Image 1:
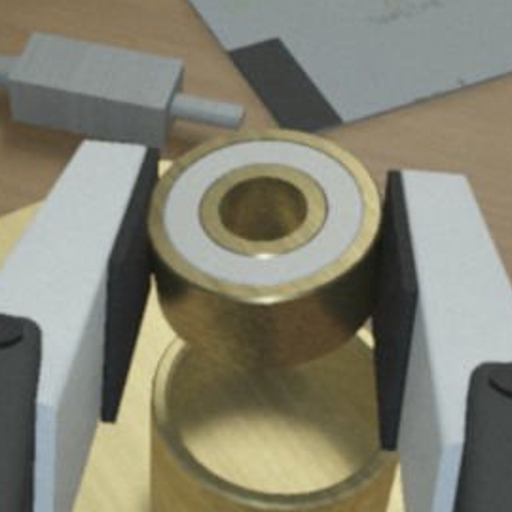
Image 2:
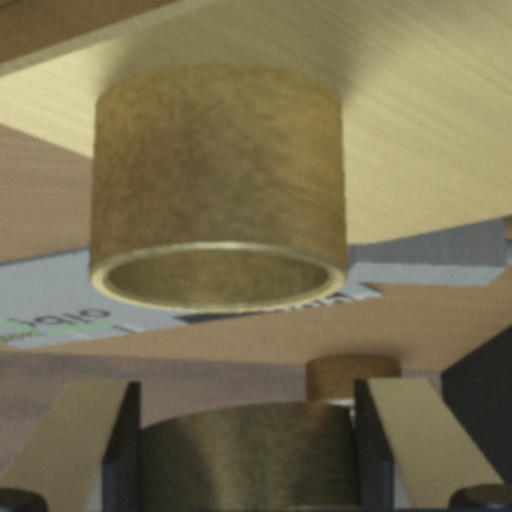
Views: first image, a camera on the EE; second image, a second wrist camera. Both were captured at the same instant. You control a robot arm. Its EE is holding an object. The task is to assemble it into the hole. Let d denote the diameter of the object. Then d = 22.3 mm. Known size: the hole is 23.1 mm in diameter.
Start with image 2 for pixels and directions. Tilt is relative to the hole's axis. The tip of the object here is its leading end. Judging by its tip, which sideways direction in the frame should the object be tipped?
Right

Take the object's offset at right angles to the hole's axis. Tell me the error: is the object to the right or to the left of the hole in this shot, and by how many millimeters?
To the right, 2.5 millimeters

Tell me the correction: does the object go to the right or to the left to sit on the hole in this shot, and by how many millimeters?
To the left, 2.5 millimeters

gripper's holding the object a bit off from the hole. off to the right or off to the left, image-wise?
to the right

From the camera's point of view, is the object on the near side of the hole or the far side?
The far side.

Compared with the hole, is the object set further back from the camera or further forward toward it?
Further back

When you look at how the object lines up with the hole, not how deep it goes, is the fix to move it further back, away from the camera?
No
